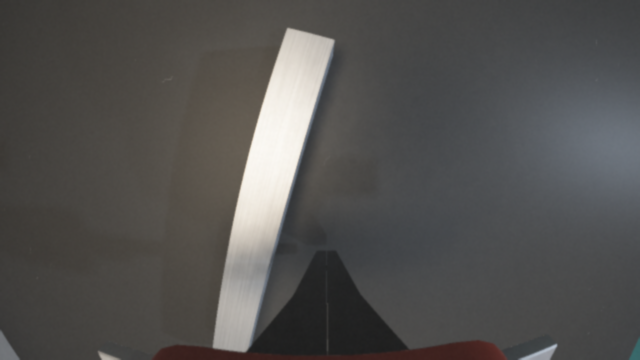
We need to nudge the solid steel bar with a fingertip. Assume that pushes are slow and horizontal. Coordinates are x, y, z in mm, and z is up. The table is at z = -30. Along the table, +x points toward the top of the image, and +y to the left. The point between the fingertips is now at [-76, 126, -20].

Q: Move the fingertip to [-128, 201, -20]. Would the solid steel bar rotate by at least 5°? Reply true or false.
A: true
